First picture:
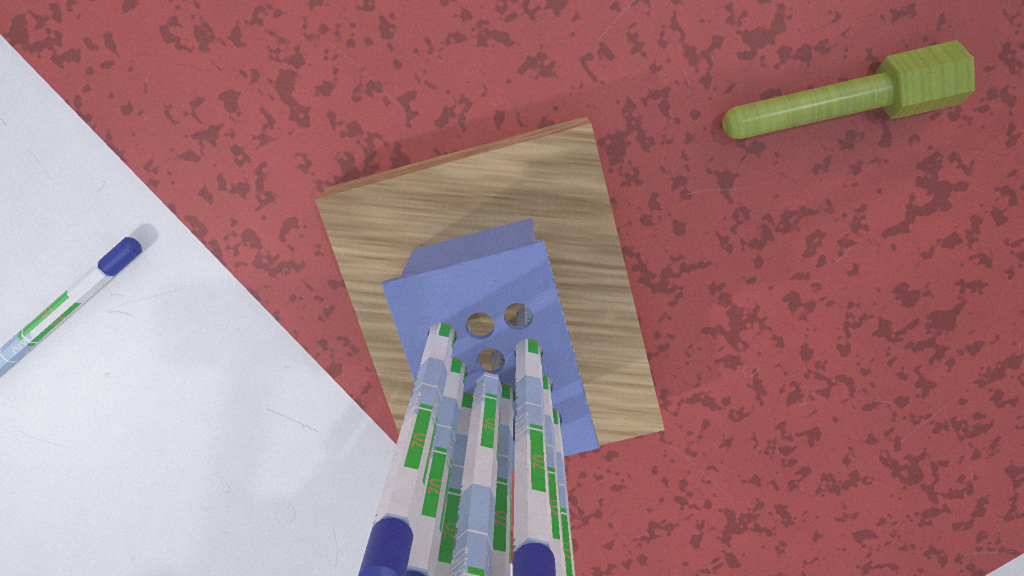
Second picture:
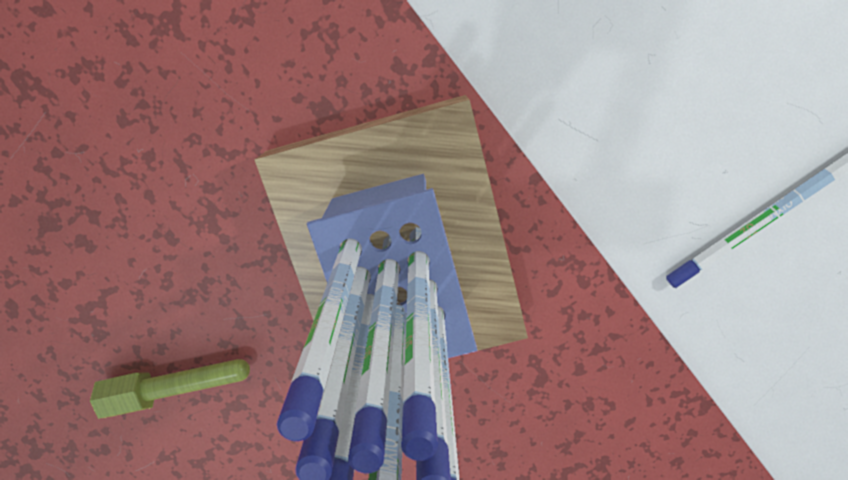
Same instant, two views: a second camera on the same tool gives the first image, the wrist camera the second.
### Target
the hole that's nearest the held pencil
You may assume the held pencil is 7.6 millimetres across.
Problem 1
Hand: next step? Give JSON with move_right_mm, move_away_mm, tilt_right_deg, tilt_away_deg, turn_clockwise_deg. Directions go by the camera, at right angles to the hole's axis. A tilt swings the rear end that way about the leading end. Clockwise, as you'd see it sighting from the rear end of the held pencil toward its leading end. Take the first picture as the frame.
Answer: {"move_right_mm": 0.0, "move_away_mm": -0.1, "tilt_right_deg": 0, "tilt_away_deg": 0, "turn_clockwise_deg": 0}
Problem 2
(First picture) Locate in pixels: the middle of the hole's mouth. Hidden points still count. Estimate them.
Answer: [490, 361]
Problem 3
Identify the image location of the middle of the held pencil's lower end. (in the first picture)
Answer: [490, 370]
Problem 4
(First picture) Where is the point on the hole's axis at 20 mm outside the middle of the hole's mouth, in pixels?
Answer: [488, 391]
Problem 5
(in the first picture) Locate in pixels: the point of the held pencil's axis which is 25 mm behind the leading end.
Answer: [486, 410]
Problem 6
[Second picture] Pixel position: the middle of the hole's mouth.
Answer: [397, 296]
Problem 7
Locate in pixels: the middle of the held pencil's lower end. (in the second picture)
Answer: [397, 302]
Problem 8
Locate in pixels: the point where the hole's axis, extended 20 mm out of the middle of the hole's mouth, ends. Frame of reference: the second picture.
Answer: [395, 319]
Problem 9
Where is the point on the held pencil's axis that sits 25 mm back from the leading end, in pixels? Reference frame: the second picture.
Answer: [395, 333]
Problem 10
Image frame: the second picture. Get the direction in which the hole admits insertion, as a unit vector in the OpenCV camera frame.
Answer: [-0.01, -0.32, 0.95]
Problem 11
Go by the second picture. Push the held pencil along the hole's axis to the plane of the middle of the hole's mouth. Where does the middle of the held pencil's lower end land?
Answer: [397, 296]
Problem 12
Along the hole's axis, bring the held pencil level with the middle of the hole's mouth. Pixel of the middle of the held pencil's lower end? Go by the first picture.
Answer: [490, 361]
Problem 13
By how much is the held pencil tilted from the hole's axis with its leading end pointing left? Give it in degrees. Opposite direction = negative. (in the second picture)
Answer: 0
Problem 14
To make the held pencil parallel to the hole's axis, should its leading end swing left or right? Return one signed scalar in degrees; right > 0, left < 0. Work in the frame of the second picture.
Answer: 0
